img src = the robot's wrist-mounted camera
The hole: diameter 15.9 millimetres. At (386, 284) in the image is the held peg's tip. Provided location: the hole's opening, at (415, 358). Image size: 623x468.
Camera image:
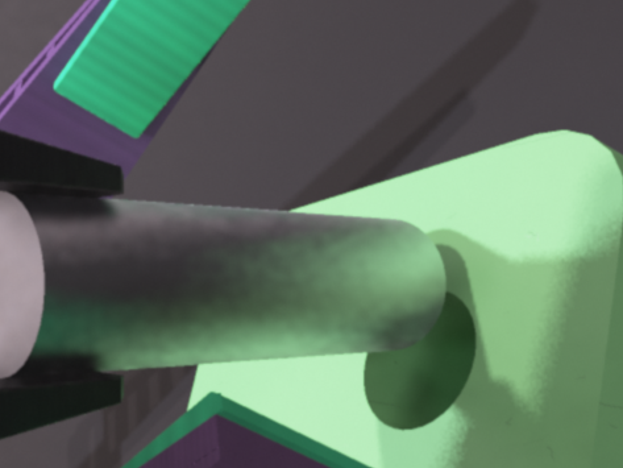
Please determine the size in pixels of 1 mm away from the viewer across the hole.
6.5
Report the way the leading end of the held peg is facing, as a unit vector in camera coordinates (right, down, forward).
[0.82, 0.00, 0.57]
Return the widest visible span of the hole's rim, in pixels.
147 px
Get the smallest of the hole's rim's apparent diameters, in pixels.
103 px
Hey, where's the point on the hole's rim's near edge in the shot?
(466, 382)
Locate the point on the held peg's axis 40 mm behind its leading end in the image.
(85, 284)
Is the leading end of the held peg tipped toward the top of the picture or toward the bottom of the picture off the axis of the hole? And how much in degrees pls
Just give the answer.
Up, 15°
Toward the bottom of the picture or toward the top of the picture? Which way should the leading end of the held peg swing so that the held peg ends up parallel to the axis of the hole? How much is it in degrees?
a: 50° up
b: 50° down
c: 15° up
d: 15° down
d
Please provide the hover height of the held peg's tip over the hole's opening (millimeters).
4.3 mm
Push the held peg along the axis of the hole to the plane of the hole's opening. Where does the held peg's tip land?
(415, 297)
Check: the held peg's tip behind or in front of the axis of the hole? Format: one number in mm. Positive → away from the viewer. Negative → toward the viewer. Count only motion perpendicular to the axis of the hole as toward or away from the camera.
4.3
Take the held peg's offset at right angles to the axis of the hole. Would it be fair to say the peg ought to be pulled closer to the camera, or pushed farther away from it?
pulled
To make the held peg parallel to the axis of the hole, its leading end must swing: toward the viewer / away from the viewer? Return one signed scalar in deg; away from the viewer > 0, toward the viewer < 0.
-17
